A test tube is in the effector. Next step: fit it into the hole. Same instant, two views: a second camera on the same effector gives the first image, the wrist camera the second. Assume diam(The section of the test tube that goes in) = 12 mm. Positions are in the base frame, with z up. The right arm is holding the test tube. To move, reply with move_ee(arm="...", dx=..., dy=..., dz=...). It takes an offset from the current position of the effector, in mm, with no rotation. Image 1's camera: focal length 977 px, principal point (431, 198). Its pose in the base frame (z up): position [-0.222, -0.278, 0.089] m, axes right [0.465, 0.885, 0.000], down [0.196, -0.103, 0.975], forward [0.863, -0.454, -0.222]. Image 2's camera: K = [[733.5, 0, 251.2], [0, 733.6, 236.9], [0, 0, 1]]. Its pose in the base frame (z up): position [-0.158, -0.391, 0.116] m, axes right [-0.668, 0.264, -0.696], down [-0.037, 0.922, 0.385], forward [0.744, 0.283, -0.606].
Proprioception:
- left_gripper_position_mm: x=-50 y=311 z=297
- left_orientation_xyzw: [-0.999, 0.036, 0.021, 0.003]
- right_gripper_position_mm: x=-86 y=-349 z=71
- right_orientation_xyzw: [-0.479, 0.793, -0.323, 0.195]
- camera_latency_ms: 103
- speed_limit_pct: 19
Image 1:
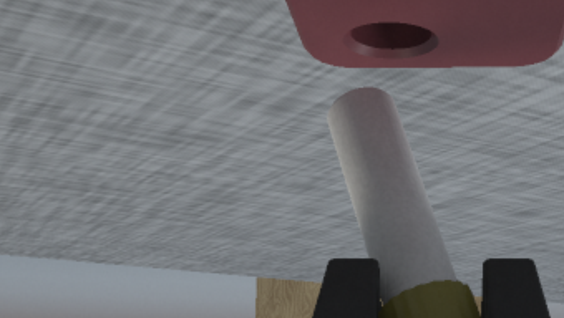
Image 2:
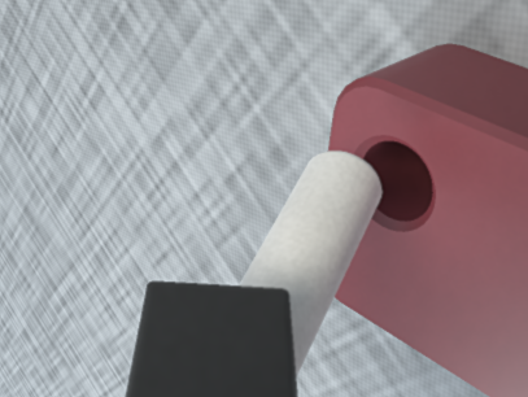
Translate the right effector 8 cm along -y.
move_ee(arm="right", dx=0, dy=-80, dz=0)
